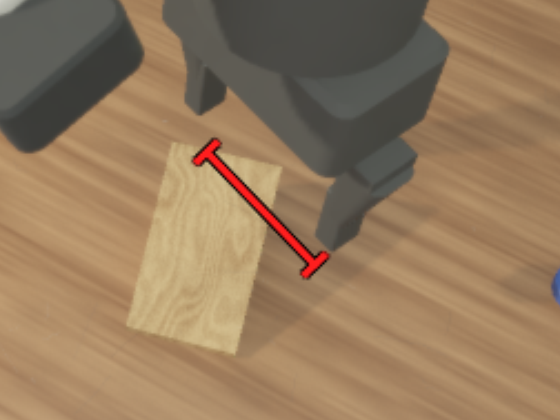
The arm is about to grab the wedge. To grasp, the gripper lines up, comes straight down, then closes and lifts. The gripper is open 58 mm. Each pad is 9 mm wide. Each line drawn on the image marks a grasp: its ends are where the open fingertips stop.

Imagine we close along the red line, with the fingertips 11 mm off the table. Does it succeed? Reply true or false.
false
